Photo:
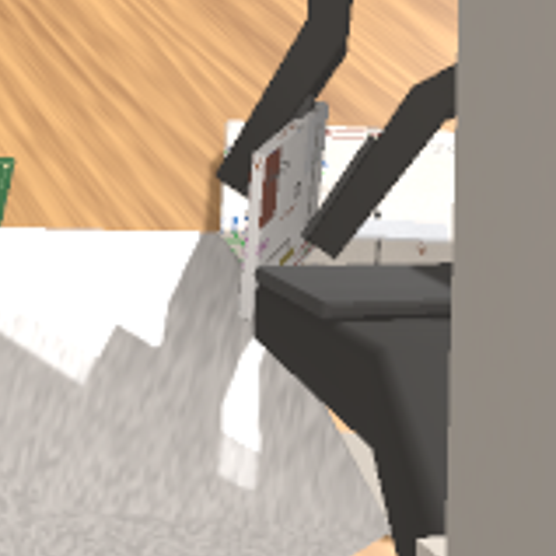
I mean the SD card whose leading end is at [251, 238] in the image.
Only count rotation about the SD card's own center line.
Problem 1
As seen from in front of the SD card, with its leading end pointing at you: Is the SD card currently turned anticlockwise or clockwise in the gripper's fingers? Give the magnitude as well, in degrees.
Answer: Anticlockwise, 25.7 deg
